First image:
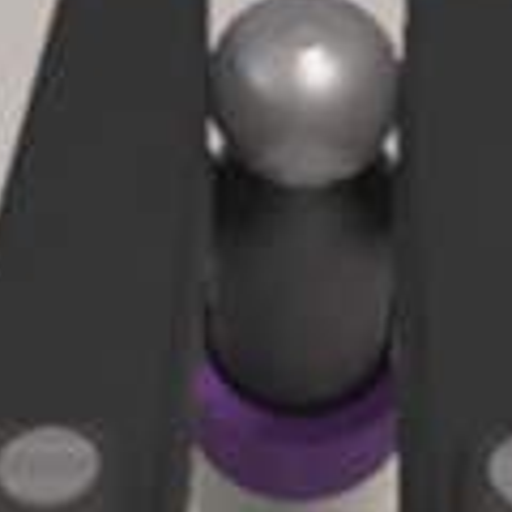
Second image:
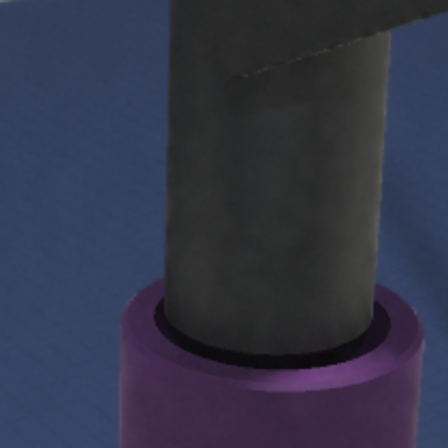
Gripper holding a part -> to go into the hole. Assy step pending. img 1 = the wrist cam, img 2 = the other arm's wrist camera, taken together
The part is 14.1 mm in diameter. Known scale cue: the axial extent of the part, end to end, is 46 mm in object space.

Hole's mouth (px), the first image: (301, 326)
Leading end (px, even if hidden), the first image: (299, 322)
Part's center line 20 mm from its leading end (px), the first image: (302, 218)
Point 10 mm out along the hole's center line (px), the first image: (302, 277)
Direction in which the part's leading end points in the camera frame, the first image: [-0.10, 0.42, 0.90]
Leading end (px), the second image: (267, 315)
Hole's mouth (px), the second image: (272, 317)
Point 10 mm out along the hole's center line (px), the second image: (278, 179)
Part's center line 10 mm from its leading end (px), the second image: (273, 177)
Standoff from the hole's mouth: 0.2 mm
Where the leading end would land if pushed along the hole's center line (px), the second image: (267, 318)
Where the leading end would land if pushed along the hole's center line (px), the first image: (299, 323)
